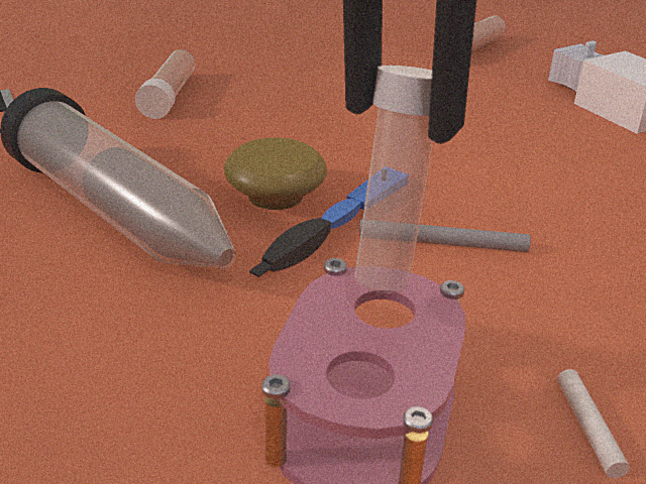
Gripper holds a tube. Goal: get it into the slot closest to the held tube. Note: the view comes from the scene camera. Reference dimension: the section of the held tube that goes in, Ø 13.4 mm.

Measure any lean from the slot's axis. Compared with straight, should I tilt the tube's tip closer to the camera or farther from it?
Farther from the camera.
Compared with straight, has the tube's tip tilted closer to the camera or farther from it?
Closer to the camera.
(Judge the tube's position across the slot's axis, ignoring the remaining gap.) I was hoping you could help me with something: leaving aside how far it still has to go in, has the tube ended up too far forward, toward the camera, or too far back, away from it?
forward
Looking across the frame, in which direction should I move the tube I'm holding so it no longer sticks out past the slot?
To the right.
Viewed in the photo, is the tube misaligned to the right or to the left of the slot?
Left
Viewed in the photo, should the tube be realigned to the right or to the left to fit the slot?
Right
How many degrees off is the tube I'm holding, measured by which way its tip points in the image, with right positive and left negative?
-3°
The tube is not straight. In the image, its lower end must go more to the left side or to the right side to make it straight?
right
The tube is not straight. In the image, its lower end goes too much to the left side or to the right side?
left
